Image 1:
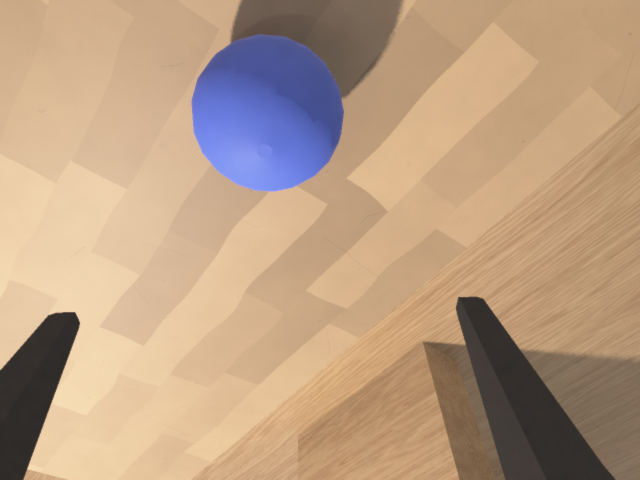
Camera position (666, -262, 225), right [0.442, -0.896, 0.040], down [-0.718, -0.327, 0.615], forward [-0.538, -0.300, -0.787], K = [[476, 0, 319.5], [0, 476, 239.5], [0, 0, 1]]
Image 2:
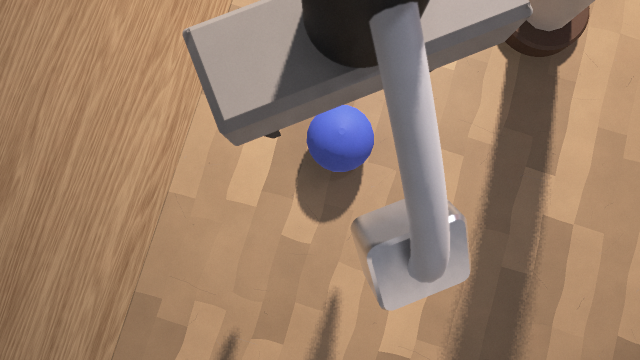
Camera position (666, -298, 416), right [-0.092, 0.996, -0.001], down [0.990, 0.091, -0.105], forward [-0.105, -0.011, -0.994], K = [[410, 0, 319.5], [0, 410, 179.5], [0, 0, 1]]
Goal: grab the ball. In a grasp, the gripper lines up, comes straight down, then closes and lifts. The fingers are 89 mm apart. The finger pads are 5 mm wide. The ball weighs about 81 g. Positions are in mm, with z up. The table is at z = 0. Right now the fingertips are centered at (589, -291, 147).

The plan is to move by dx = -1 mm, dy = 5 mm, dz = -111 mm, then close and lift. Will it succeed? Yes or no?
Yes
